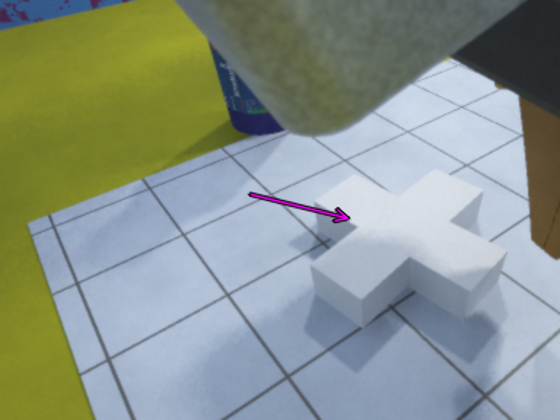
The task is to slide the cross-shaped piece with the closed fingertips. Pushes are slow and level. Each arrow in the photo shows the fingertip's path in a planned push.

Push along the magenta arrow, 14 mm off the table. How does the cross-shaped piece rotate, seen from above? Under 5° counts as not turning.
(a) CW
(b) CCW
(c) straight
c
